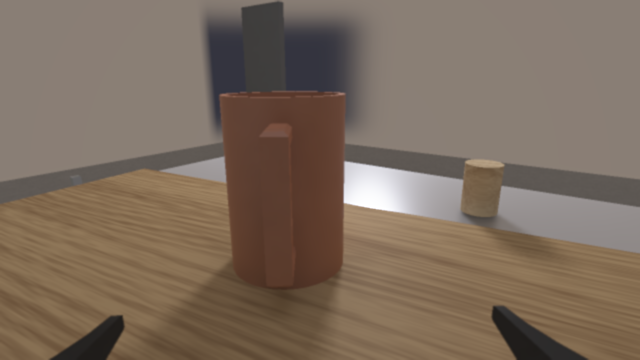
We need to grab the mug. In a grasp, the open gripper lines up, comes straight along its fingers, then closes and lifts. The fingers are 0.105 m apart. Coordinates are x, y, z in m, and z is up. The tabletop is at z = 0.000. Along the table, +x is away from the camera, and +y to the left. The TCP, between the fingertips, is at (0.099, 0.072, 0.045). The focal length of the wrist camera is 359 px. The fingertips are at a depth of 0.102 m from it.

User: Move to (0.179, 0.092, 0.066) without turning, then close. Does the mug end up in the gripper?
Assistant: Yes.

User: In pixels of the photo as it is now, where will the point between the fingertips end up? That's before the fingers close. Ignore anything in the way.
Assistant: (272, 173)

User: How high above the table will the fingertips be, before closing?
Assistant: 0.066 m

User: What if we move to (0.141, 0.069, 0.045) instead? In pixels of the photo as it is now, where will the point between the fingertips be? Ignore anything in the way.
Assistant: (319, 248)

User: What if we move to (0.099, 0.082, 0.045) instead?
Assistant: (273, 316)

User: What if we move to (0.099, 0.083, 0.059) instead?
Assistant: (270, 273)
